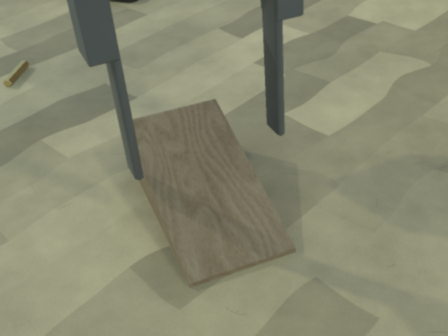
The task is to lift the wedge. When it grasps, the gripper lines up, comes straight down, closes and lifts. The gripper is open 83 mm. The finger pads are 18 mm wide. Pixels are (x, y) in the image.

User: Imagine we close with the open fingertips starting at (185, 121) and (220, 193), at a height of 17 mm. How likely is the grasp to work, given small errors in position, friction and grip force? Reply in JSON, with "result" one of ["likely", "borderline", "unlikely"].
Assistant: {"result": "unlikely"}
